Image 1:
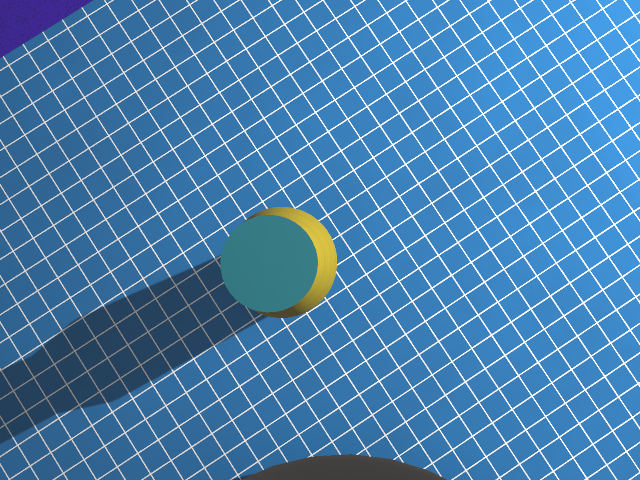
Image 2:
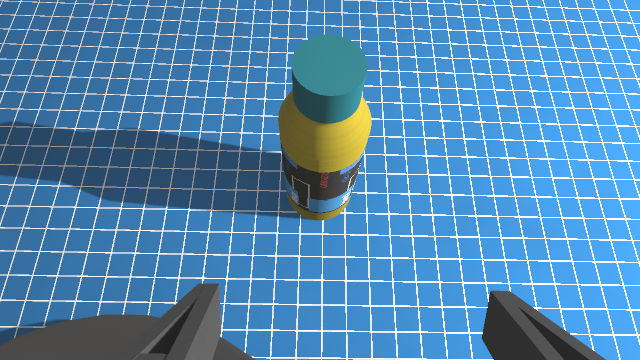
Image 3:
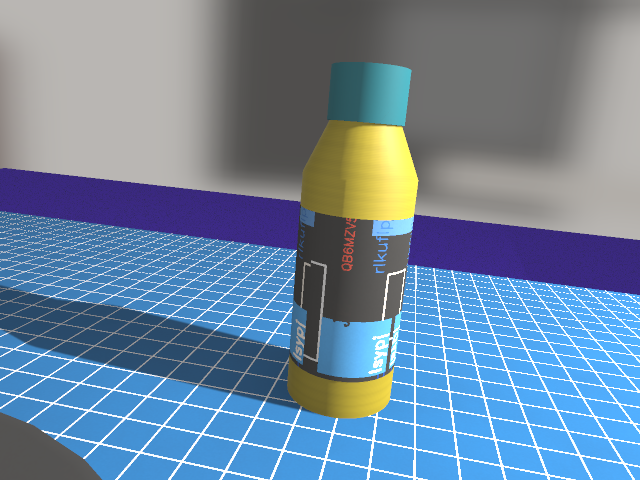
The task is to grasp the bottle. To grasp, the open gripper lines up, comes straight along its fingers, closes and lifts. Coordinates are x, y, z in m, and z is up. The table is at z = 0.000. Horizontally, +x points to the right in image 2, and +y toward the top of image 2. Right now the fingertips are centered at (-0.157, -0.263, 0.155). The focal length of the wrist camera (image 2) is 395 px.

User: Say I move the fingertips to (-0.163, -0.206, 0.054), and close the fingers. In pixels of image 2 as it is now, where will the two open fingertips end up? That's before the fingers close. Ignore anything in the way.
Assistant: (260, 207) and (372, 210)

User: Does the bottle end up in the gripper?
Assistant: No.
